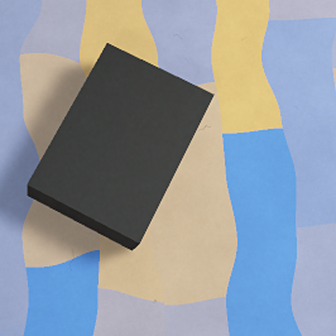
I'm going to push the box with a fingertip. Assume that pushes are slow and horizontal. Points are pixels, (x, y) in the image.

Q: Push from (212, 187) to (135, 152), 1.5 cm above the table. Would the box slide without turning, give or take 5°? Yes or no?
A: Yes
